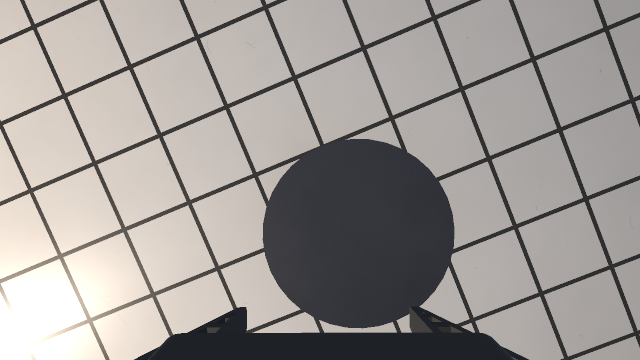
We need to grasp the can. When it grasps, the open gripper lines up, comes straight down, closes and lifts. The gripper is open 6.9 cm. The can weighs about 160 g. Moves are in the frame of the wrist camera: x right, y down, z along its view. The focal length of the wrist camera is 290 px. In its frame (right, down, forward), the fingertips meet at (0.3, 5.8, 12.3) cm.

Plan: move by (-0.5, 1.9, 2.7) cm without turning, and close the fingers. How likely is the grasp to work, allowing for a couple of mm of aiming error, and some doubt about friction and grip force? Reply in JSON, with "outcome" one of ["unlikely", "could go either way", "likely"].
{"outcome": "unlikely"}
